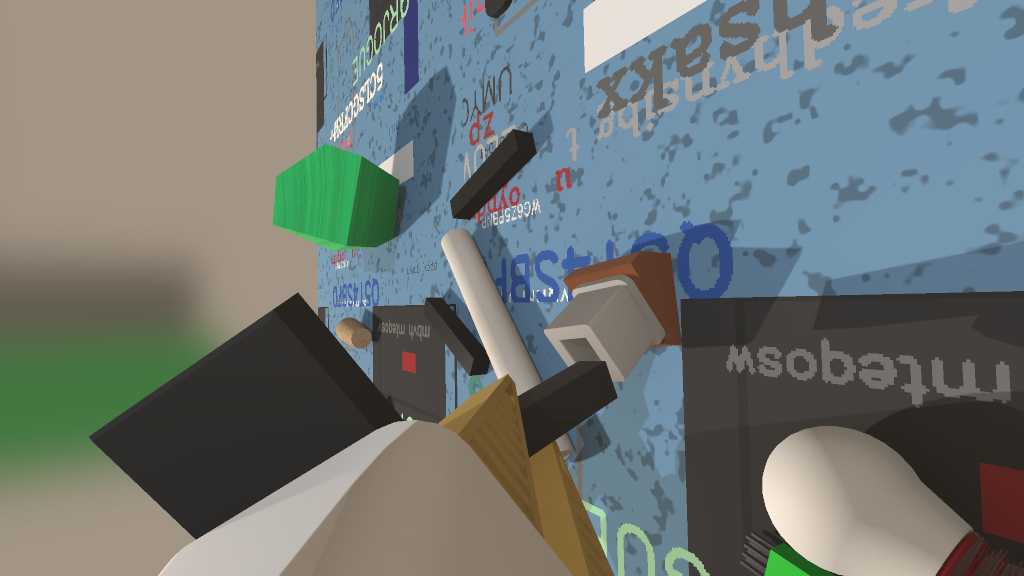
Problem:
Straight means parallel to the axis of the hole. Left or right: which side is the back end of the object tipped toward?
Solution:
Left

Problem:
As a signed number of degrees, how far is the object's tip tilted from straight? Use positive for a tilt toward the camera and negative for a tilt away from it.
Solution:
-9°

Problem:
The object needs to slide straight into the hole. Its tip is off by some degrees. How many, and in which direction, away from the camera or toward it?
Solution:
9 degrees, away from the camera.

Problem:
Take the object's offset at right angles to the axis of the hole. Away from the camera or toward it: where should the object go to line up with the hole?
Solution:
Away from it

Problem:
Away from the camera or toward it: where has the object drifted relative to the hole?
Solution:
Toward it

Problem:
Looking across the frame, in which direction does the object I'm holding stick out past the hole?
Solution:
To the right.

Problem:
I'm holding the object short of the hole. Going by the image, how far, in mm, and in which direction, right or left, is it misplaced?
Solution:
7.7 mm, right

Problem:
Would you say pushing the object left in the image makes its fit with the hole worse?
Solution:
No
